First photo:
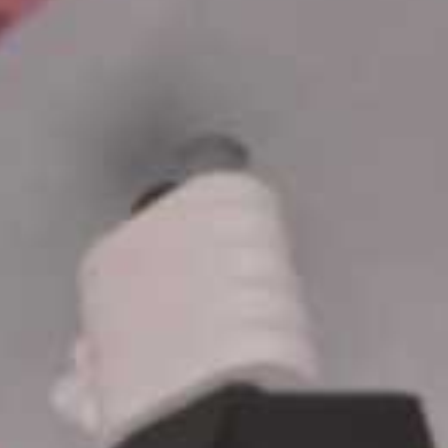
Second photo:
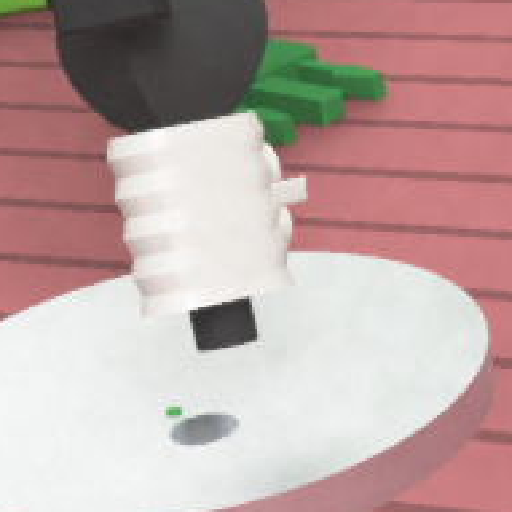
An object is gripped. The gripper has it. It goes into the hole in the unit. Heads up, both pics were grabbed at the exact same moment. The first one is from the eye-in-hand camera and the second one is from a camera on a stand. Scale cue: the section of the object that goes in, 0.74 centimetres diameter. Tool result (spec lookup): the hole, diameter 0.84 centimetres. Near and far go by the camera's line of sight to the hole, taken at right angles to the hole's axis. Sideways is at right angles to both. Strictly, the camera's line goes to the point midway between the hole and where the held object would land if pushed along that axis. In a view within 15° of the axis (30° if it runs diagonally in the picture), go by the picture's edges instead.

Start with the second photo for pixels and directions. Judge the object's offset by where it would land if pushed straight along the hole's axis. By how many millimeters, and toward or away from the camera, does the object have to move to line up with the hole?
1 mm away from the camera.

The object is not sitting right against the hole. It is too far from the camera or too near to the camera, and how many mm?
Too near to the camera, by 1 mm.

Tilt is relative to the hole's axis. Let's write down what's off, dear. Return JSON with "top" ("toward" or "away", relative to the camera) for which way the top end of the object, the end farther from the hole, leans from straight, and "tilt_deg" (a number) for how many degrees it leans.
{"top": "away", "tilt_deg": 20}

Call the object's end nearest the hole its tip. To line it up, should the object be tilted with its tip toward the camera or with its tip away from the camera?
Tilt it 20° with its tip away from the camera.
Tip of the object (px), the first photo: (168, 213)
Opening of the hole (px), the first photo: (208, 176)
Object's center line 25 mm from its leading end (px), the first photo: (204, 420)
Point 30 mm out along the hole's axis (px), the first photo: (252, 305)
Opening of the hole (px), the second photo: (203, 429)
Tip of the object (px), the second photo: (228, 345)
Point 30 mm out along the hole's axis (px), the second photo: (153, 194)
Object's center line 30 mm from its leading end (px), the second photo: (174, 90)
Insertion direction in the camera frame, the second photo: [0.15, 0.86, 0.49]
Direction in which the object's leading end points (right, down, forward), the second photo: [0.20, 0.97, 0.16]
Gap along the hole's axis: 10 mm
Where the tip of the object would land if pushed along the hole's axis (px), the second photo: (244, 424)
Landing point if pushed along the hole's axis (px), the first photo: (160, 176)
